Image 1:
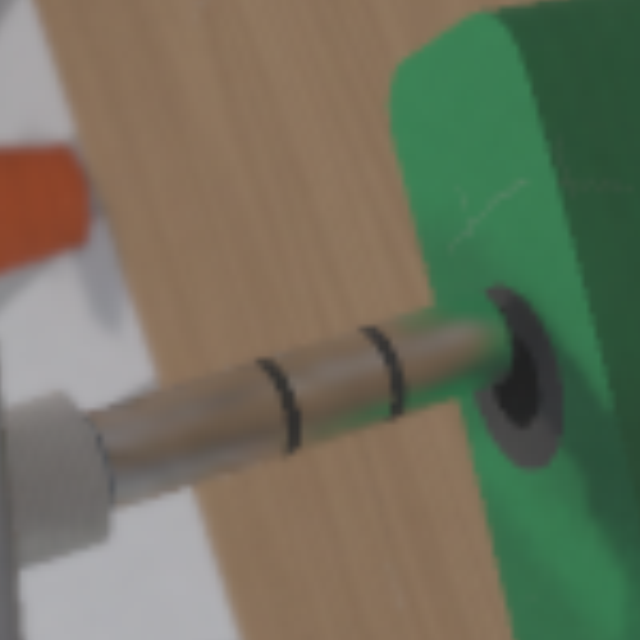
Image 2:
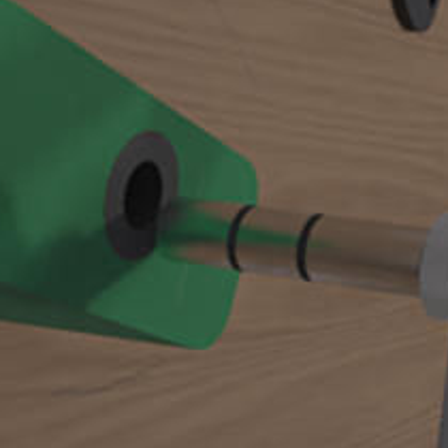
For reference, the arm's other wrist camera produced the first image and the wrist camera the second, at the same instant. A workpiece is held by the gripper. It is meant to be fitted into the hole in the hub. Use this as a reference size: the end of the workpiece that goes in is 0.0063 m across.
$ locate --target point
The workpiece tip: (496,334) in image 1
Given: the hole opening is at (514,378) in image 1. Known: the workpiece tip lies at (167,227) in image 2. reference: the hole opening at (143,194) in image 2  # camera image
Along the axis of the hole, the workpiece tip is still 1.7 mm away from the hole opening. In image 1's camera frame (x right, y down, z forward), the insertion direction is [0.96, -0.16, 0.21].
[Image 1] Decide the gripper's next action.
Tilt the workpiece's rear end 4° up in the image, pivoting on its leading end. Move the workpiece 3.2 mm down in the image and 2.2 mm farther from the camera. Then push it straight in.
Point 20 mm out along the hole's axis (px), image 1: (242,446)
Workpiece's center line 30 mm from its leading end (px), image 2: (443,265)
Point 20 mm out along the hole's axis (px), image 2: (330,216)
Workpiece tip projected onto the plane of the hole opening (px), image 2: (152,225)
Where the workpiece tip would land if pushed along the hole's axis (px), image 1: (518,328)
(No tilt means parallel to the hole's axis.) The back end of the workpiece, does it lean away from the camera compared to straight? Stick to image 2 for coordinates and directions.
No
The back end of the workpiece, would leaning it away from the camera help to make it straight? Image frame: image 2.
Yes
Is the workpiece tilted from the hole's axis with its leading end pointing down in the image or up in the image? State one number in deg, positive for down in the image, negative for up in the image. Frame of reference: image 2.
-1
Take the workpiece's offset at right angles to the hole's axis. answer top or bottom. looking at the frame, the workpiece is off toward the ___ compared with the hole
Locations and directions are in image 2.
bottom
